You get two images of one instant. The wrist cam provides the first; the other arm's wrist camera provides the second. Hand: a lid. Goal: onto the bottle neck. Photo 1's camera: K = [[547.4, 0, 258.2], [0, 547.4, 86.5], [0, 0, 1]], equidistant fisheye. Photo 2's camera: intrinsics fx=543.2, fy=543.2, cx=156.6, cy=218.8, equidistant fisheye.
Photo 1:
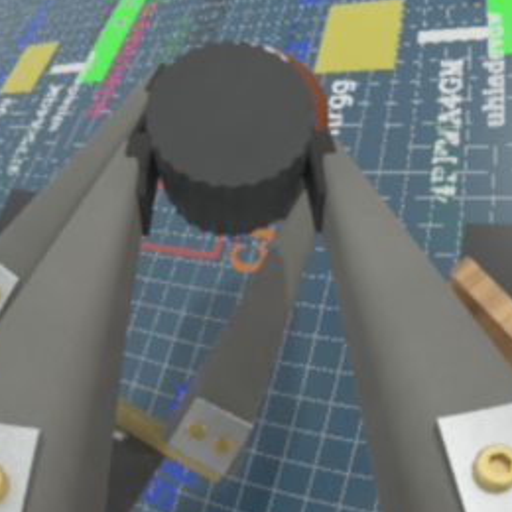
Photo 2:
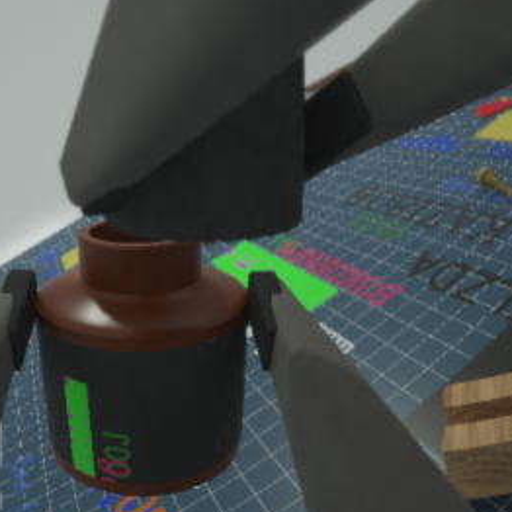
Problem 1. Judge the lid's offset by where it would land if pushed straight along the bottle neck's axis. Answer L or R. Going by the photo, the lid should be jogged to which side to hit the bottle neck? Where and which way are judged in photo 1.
R
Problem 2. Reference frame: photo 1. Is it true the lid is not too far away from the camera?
Yes
